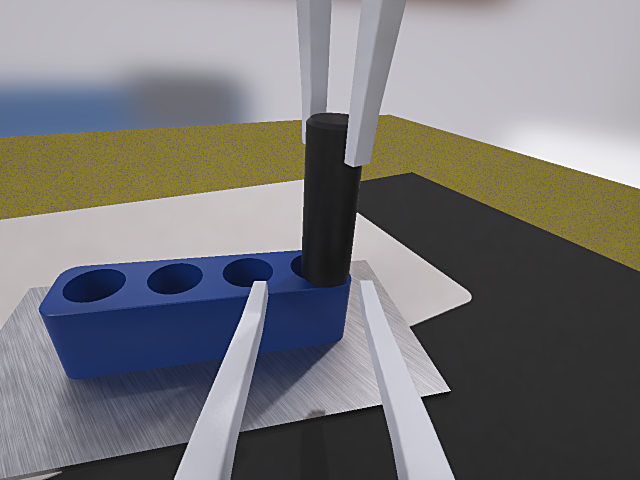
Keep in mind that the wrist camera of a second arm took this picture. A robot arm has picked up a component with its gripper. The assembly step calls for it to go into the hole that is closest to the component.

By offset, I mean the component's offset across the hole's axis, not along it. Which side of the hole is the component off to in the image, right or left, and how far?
Right, 7 mm
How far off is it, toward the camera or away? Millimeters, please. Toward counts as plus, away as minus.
+10 mm
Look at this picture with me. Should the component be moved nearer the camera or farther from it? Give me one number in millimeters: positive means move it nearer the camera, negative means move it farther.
-10 mm
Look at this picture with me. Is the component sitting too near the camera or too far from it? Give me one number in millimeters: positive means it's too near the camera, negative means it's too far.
+10 mm
